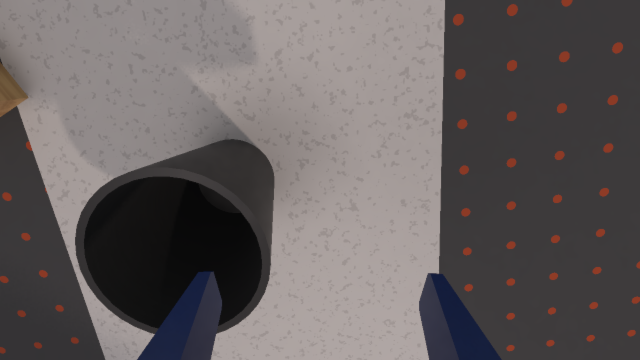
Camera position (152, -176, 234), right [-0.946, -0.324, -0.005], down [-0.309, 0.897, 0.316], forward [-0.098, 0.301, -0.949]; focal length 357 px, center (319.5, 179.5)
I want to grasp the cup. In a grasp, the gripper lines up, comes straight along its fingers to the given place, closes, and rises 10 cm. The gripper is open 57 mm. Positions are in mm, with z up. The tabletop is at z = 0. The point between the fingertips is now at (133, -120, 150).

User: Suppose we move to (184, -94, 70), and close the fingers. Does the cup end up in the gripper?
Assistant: No.

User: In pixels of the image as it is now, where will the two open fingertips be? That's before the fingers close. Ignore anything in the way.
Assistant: (151, 204) and (265, 204)
